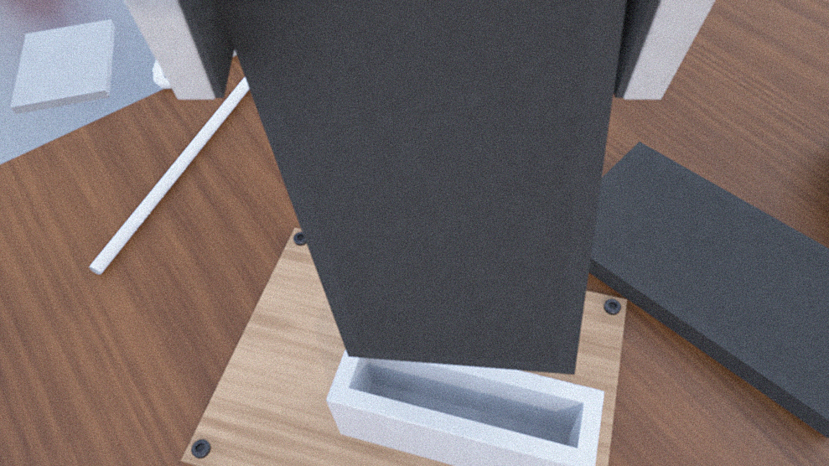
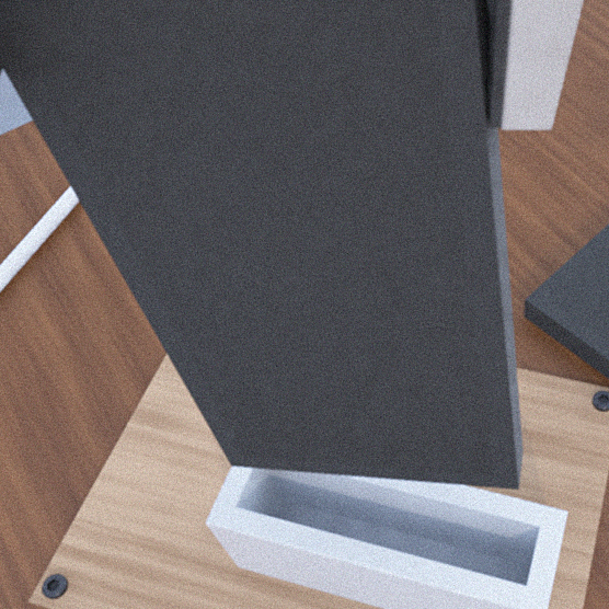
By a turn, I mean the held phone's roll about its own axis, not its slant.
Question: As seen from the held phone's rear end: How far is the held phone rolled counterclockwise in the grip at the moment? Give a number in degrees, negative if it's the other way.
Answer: -8.9

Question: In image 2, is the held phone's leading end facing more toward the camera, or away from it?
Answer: Away

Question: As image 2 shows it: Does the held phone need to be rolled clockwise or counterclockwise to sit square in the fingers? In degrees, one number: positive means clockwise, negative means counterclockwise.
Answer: -8.9

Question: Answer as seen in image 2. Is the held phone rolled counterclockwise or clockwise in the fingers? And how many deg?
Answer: Clockwise, 8.9°

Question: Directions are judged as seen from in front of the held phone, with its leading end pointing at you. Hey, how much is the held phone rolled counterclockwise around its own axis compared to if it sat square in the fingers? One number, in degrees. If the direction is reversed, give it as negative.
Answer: 8.9
